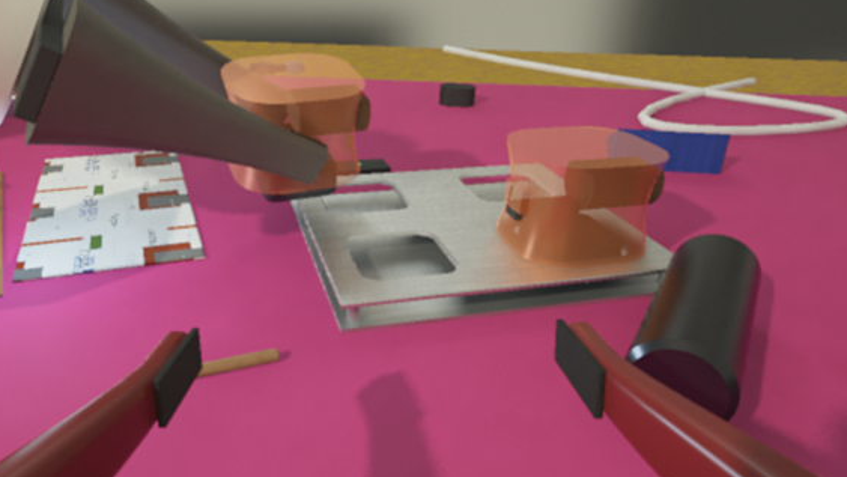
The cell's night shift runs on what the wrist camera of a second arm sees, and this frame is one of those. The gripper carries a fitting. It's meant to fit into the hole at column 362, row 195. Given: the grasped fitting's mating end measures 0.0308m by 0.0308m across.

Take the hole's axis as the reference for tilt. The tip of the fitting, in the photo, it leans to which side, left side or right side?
left
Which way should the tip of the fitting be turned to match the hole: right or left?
Right
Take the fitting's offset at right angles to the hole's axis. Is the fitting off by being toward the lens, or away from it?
Toward the lens, 6.8 mm.
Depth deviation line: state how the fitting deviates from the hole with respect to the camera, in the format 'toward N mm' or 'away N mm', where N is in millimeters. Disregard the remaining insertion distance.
toward 6.8 mm
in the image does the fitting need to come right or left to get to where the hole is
right
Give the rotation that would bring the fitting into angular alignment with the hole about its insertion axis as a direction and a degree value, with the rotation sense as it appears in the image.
clockwise 7 deg
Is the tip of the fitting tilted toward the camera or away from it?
away
